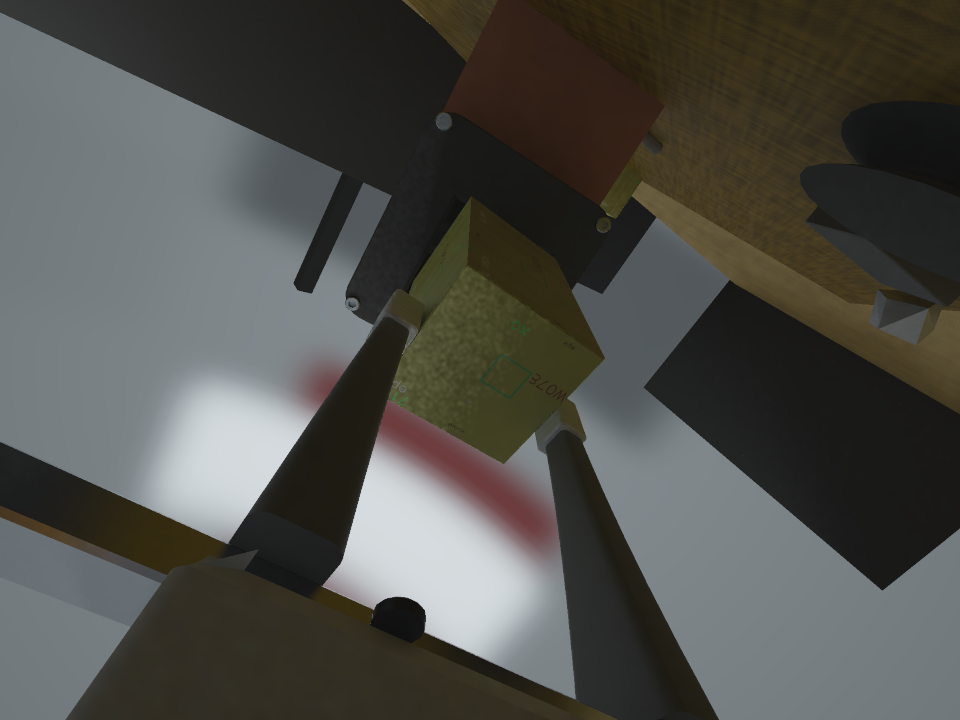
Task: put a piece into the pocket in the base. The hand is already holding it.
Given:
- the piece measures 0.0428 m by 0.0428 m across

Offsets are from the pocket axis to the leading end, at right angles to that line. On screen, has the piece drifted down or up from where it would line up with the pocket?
Up

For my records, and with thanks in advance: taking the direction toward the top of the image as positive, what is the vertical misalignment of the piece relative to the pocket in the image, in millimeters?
+5 mm

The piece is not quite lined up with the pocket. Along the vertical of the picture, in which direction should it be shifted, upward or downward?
Downward

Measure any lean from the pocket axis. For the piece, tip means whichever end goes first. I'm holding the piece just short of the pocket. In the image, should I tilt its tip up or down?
Down

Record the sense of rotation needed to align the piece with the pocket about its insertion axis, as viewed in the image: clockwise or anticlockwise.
anticlockwise

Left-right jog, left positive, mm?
3 mm

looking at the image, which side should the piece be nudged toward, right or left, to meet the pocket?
left
